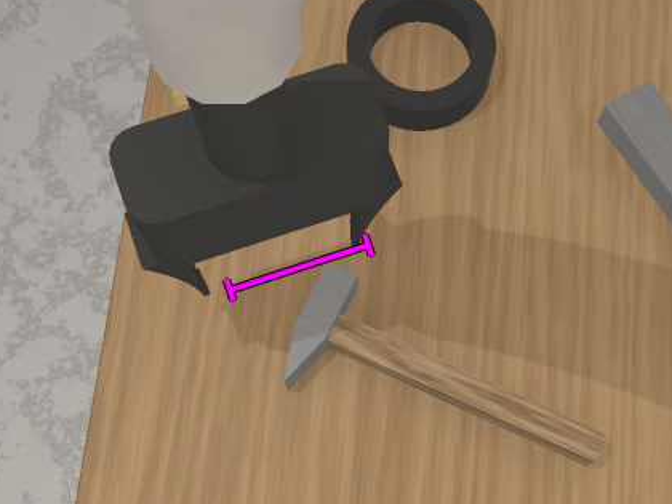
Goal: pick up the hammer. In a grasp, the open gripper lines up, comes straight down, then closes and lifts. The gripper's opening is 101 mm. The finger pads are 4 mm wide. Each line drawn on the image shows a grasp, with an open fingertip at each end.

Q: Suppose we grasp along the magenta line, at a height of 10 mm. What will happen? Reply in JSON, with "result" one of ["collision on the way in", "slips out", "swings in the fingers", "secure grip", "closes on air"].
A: {"result": "closes on air"}
